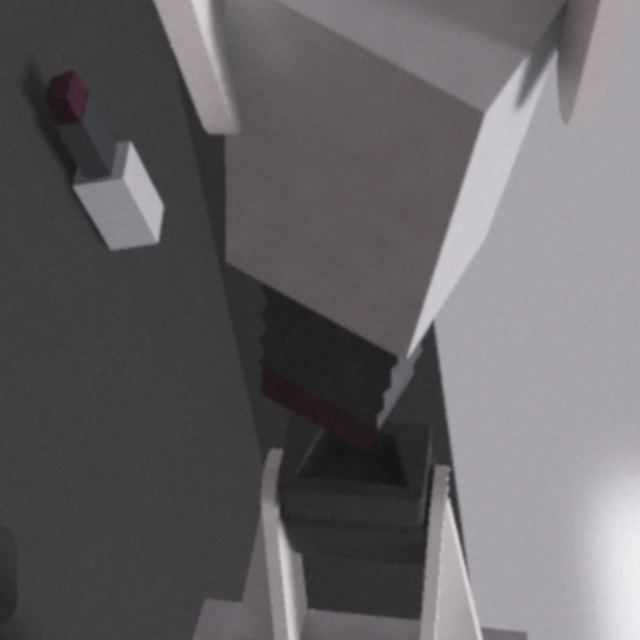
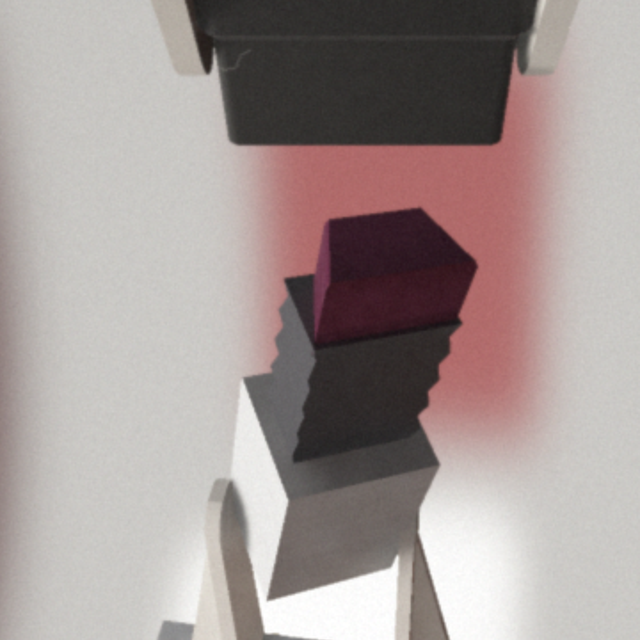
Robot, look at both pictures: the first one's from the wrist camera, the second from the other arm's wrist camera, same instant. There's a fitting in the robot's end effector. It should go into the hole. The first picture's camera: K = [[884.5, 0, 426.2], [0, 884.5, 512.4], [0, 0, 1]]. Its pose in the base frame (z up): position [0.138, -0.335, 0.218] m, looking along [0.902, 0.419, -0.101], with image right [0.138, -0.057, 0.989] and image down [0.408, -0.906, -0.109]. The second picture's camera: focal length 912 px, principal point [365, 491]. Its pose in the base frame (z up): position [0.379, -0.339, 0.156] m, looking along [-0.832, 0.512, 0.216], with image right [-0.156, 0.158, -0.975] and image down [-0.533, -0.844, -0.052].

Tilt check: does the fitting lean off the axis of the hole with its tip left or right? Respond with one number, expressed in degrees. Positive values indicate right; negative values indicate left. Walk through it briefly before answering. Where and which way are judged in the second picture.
Tip at [390, 241]
50 mm back along its center line: [337, 432]
If it were straight, that would be at [384, 436]
The difference has a component of 46.6 px left
At about 5.18 px/mm, that's 46.6 / 5.18 = 9.0 mm
Its back end leans asin(9.0 / 50) = 10° that way, so its tip points right
Answer: +10

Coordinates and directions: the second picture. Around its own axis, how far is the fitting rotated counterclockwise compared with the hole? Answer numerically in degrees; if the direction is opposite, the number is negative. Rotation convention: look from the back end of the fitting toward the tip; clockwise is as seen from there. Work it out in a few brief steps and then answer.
Across its tip, its midline runs from [319, 251] to [456, 232]
Matched to the hole, that would run from [315, 231] to [463, 251]
So it's rolled about 21° clockwise
Answer: -21

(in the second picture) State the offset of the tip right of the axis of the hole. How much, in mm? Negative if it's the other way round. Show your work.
Tip at [390, 241], hole at [365, 93]
Gap along the axis ≈ 23.4 mm
Pushed straight in, it lands at [394, 100]
Its miss has a component of 29.5 px right
Scale that way ≈ 8.01 px/mm
Offset = 29.5 / 8.01 = 3.7 mm
Answer: +3.7

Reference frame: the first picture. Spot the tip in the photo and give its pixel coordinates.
[330, 402]

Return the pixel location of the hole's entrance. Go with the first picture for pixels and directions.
[355, 455]

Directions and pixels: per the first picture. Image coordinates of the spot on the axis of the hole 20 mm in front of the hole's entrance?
[350, 408]

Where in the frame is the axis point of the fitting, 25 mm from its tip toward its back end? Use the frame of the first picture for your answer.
[345, 329]

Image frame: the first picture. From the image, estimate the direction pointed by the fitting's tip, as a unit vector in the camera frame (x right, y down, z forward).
[-0.20, 0.40, 0.89]

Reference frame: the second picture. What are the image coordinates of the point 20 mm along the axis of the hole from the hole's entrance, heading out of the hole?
[365, 217]

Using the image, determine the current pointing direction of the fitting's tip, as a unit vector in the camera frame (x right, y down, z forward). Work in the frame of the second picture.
[0.18, -0.51, -0.84]

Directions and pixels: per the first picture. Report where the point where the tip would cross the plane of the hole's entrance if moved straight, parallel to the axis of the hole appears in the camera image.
[338, 458]
